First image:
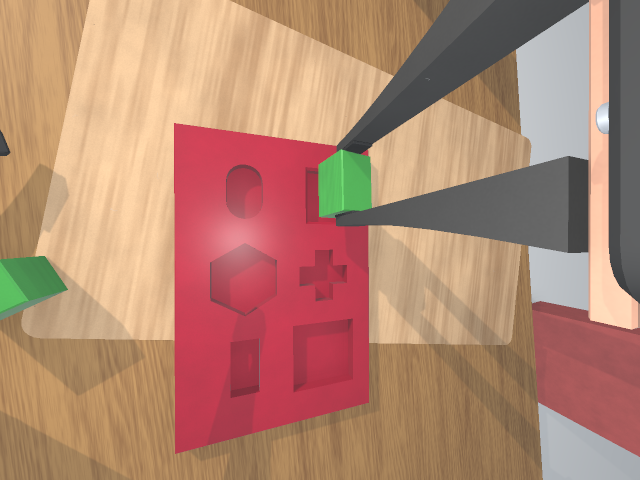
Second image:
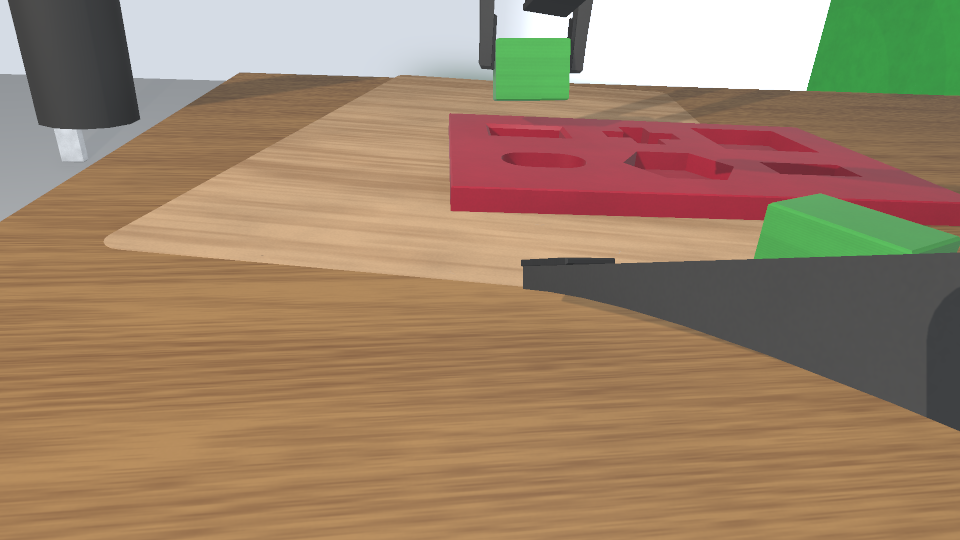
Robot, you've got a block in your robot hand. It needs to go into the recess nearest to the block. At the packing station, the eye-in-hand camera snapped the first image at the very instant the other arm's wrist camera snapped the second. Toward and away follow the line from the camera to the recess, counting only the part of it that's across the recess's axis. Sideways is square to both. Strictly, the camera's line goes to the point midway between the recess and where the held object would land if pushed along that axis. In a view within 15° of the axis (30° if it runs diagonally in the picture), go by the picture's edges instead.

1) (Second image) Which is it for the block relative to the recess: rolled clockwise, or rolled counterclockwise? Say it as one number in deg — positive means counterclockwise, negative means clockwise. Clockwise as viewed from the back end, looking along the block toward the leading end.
-0.7

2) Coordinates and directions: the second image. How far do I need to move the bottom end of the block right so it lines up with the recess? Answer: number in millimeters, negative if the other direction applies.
0.1

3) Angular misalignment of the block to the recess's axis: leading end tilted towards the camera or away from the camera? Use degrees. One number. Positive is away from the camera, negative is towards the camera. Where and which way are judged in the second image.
-9.7

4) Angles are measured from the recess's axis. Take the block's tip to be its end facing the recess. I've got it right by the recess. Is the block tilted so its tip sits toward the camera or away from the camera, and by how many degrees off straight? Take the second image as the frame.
Tip toward the camera, 9.7°

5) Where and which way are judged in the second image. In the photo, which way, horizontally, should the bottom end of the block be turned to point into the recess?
Left

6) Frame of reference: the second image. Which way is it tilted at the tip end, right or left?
right

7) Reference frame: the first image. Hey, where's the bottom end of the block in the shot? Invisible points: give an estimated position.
(332, 192)

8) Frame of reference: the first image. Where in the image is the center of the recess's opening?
(323, 196)

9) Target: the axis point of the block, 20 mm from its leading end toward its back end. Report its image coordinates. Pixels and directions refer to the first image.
(347, 186)

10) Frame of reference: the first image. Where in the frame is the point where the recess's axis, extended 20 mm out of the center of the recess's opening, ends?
(333, 191)

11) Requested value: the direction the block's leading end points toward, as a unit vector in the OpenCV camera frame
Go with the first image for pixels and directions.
[-0.49, 0.05, 0.87]

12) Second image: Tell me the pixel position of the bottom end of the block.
(529, 100)

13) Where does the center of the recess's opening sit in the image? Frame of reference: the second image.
(527, 130)

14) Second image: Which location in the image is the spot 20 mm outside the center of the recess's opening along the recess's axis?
(530, 93)

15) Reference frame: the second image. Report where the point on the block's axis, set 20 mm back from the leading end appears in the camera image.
(530, 61)

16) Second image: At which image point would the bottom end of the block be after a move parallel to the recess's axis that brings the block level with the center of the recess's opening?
(527, 130)

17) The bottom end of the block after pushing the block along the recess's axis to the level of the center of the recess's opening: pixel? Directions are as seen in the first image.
(324, 196)
